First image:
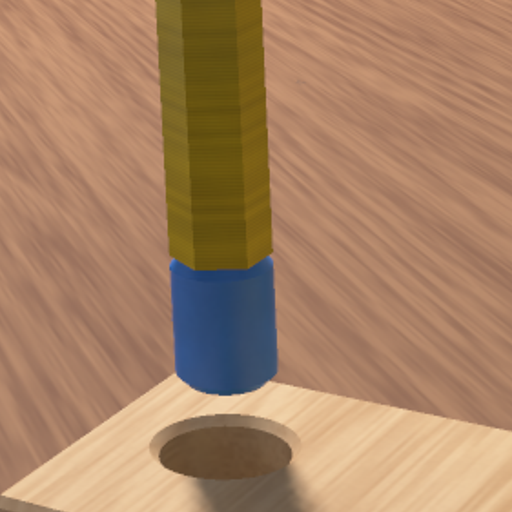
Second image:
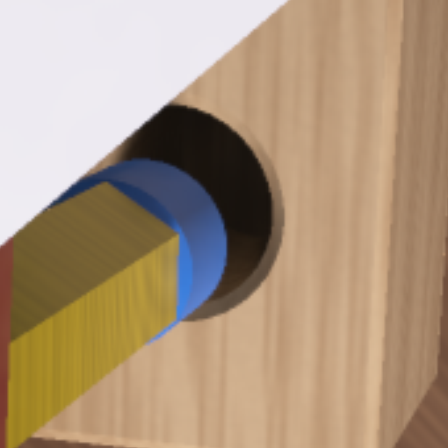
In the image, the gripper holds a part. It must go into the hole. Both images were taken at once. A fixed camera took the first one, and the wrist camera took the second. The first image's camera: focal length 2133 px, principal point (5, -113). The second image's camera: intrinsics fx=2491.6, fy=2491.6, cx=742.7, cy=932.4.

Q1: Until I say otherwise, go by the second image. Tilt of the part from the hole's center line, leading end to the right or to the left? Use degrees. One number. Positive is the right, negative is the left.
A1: 0
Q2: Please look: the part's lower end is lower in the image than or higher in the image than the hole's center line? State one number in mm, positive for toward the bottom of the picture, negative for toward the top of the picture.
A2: 1.1
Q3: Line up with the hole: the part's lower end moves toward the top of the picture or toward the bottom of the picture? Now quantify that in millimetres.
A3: 1.1 mm up
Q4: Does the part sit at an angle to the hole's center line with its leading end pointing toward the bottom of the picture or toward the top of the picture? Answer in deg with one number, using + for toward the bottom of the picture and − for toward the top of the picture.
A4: 0
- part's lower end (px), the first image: (227, 378)
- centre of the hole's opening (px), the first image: (225, 445)
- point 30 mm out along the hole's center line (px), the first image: (211, 150)
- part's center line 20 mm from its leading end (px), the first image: (217, 182)
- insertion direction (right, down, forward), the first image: [0.06, 0.98, 0.17]
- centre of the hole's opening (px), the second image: (172, 208)
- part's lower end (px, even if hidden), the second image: (151, 239)
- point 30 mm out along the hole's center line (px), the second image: (56, 276)
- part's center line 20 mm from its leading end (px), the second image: (74, 287)
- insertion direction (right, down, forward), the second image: [0.00, -0.39, 0.92]
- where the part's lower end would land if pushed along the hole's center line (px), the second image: (172, 225)
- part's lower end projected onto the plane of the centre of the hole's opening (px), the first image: (230, 441)
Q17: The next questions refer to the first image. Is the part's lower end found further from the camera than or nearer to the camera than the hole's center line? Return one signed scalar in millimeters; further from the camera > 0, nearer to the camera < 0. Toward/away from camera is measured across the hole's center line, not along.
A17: 1.0
